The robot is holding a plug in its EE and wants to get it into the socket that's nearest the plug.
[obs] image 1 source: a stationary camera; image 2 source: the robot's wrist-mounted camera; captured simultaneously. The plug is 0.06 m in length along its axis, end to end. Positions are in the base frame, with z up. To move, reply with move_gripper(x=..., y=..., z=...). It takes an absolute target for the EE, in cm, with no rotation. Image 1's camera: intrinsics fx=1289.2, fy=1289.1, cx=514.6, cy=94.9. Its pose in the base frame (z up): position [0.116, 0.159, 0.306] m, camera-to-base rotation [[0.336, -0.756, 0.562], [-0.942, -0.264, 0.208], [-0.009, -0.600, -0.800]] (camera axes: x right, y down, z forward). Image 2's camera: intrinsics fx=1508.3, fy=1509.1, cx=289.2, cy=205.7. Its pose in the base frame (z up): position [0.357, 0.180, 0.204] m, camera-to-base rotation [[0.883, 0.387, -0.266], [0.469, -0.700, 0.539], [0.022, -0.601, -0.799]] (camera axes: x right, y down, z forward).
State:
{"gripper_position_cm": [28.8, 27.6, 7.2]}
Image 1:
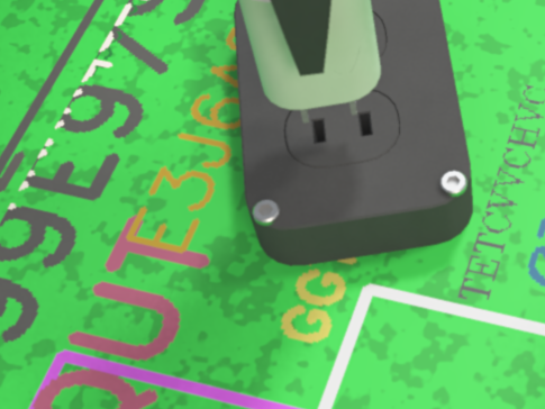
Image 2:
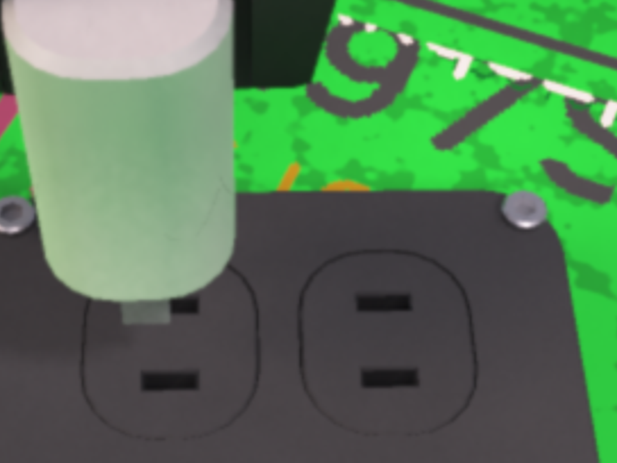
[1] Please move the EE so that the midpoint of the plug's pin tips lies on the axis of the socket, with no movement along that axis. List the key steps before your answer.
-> Now at [28.8, 27.6, 7.2]
Move by [0.4, -0.1, 0.0]
x: 28.8 + 0.4 = 29.2
y: 27.6 - 0.1 = 27.5
z: 7.2 + 0.0 = 7.2
Answer: move_gripper(x=29.2, y=27.5, z=7.2)
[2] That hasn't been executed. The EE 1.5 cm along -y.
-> move_gripper(x=28.8, y=26.1, z=7.2)
